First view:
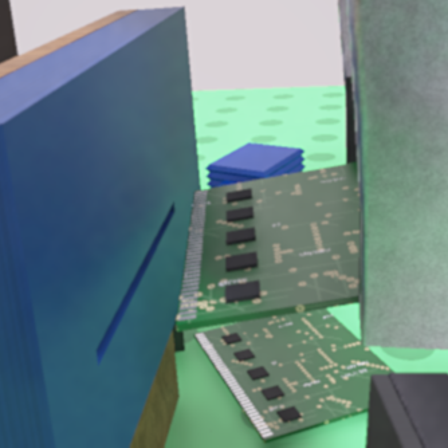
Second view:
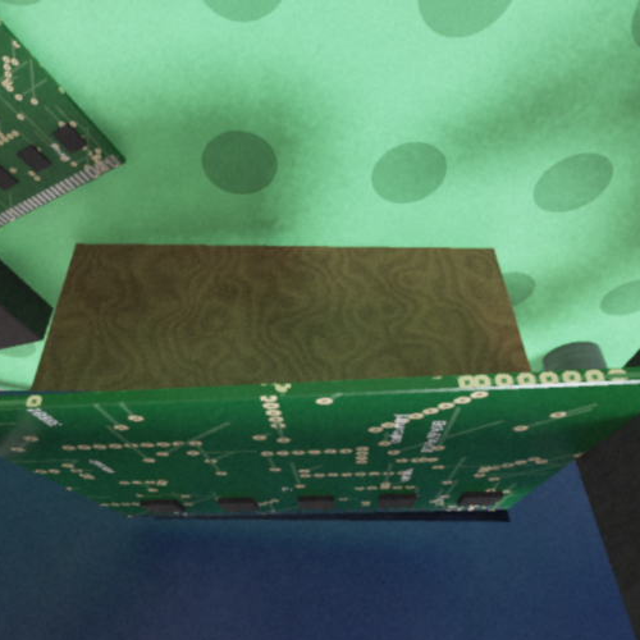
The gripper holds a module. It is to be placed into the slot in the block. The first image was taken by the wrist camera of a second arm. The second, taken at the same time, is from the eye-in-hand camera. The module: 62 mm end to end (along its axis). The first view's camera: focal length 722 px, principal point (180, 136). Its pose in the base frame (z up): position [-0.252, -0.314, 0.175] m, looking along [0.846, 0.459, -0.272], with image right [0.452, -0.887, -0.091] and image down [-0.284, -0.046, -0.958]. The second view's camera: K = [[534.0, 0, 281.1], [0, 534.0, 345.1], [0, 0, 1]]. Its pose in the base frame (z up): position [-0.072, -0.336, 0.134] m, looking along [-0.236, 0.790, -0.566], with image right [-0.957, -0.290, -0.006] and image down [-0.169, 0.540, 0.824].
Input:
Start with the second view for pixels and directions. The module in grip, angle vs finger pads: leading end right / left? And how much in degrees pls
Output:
6.9° right
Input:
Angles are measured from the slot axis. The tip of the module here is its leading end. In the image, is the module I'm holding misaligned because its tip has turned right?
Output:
Yes
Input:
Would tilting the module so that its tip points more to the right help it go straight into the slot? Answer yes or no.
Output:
no
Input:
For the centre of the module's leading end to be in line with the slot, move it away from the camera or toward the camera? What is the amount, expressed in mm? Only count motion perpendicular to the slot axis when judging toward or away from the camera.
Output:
3.8 mm away
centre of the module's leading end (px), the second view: (310, 509)
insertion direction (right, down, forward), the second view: [-0.01, 0.57, 0.82]
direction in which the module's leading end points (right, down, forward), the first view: [-0.98, 0.19, 0.12]
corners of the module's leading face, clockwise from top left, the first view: (193, 193), (194, 198), (177, 327), (176, 320)
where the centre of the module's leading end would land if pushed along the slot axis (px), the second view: (307, 524)
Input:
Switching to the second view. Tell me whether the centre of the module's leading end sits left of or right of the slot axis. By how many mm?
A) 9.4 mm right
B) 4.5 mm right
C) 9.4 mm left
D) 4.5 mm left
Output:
D
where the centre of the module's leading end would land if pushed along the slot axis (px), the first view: (147, 247)
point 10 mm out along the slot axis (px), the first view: (184, 266)
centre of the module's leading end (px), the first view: (187, 247)
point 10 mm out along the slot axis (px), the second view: (336, 497)
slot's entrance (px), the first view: (143, 266)
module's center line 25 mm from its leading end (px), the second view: (300, 480)
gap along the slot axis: 10.0 mm
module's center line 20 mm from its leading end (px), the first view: (267, 233)
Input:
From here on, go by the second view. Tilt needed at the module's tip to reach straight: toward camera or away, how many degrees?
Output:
Toward, 8.5°
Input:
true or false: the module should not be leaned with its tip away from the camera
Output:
true
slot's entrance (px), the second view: (331, 512)
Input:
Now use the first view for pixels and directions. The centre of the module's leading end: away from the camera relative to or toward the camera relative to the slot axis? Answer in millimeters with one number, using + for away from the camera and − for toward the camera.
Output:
3.7
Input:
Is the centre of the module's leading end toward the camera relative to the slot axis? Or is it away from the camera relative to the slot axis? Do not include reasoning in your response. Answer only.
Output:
away
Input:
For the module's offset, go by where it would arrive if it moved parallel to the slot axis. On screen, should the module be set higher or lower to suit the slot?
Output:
lower
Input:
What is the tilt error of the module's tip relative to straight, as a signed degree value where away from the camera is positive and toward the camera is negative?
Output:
-3.2°
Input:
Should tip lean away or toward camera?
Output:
away
